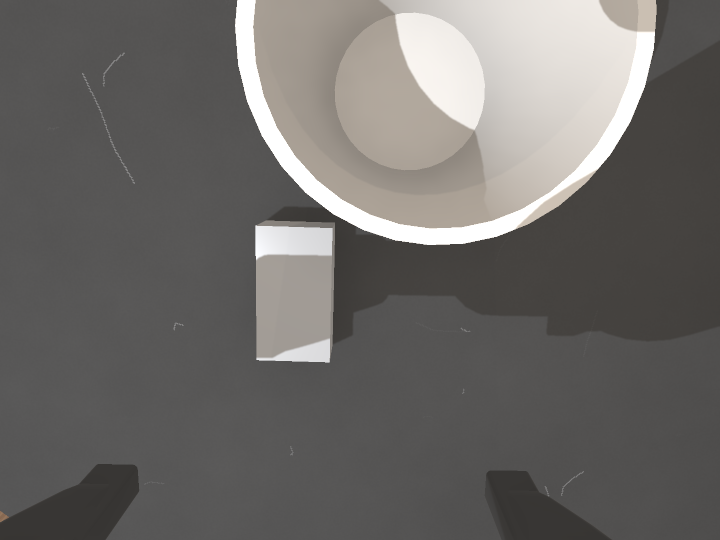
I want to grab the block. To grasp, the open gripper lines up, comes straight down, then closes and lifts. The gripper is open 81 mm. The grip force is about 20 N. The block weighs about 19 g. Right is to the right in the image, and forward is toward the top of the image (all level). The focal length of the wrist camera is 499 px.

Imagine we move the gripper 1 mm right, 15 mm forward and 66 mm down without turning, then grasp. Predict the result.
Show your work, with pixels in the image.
Open fingertips: (218, 330) and (444, 334)
Their height above the table: 8 mm
Way in: clear.
The fingers overlap it by 10 mm from their tips.
Width at the pads: 26 mm
Once gripped, the pads press on it about 10° from head-on.
Weight: about 19 g
Center of mass: (296, 289), 16 mm horizontally from the middle of where it's gripped
The pads can hold that.
Answer: It's held firmly, and lifts cleanly.
